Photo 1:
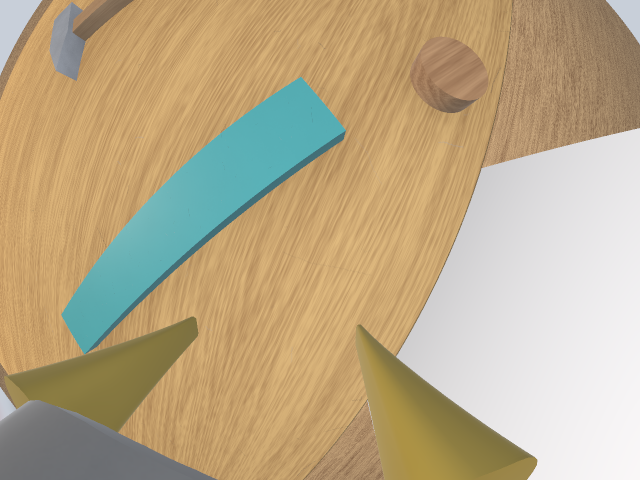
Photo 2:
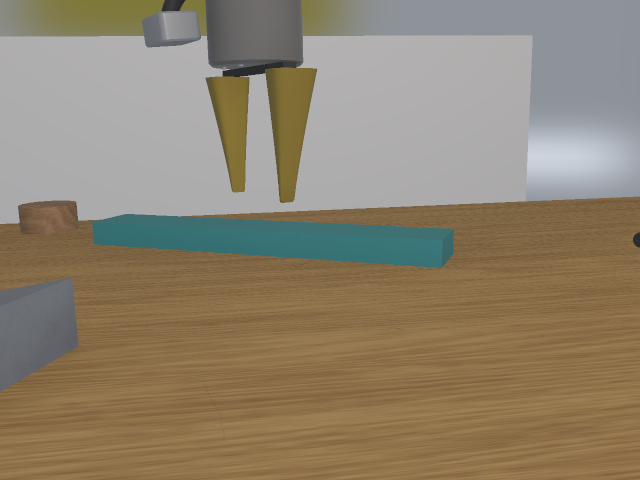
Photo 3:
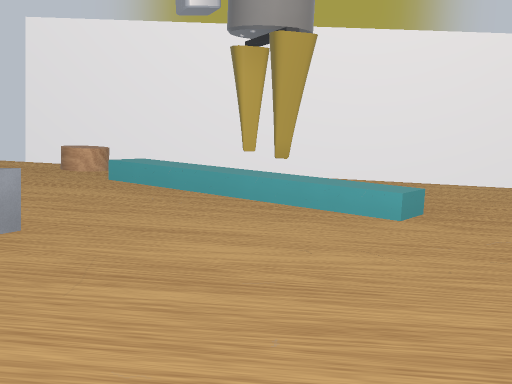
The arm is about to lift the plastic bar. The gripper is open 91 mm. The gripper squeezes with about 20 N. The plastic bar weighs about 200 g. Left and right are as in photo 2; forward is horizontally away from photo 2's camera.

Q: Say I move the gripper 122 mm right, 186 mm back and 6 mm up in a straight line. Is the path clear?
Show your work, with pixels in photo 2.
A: Path of the gripper's tip: [261, 196] to [433, 221]
Height above the table: 27 mm to 34 mm
Nothing is in the way.
Answer: Yes.
